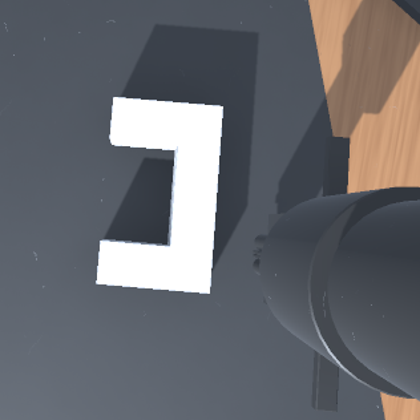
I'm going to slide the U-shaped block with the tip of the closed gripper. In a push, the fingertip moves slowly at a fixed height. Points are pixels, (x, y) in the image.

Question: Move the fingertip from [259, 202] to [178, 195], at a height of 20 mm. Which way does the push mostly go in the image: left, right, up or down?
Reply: left

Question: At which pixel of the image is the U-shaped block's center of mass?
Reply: [170, 195]

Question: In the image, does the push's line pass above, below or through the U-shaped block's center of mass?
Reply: Through it

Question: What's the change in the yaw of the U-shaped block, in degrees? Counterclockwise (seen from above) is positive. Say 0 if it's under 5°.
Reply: 0
